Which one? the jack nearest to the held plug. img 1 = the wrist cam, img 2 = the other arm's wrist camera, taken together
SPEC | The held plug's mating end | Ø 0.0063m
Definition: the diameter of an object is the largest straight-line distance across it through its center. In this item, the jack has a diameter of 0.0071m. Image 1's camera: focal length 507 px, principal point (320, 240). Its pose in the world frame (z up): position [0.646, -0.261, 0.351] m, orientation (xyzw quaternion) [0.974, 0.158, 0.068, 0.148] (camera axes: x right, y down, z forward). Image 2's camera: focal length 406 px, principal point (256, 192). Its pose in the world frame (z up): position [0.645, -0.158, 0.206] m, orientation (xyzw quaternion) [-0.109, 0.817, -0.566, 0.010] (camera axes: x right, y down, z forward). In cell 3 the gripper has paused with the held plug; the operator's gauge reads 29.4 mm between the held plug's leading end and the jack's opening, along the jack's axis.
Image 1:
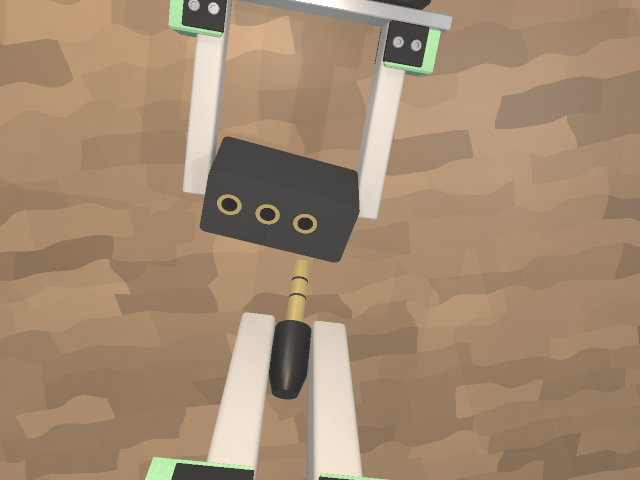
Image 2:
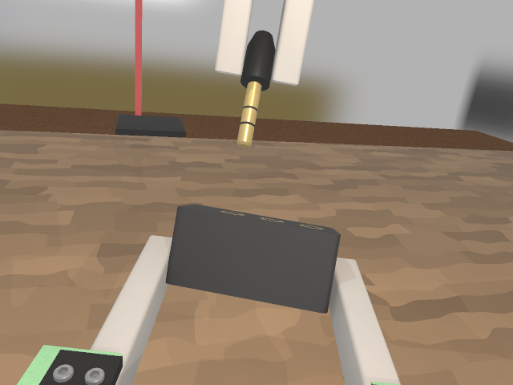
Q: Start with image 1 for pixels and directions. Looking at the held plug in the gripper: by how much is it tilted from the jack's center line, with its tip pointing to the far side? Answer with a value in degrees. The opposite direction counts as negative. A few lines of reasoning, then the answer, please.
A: If it were straight, the held plug would be seen about 40° from end-on
It's seen about 55° from end-on
Its rear end leans 55 - 40 = 15° to the far side, so its tip points to the near side
Final answer: -15
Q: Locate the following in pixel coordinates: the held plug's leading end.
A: (302, 262)
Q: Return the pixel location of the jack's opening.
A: (305, 223)
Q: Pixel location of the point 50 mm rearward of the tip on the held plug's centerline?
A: (286, 381)
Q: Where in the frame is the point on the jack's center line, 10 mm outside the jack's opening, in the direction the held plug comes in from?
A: (303, 237)
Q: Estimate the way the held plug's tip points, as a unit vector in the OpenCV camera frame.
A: [0.09, -0.78, 0.62]
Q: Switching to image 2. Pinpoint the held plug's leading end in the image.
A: (243, 146)
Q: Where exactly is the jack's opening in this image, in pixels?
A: (232, 213)
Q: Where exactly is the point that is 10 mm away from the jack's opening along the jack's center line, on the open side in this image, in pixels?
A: (236, 190)
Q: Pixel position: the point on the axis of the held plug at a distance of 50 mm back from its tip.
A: (262, 44)
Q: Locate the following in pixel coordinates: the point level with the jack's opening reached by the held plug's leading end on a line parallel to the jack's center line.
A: (232, 213)
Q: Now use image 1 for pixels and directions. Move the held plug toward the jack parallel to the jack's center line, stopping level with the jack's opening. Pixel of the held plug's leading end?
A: (306, 219)
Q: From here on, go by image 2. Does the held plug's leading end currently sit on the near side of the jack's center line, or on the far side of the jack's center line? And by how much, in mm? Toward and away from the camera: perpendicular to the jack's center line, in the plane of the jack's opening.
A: Near side, 2.4 mm
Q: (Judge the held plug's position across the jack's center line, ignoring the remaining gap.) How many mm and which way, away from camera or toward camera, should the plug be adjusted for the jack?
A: 2.4 mm away from the camera.
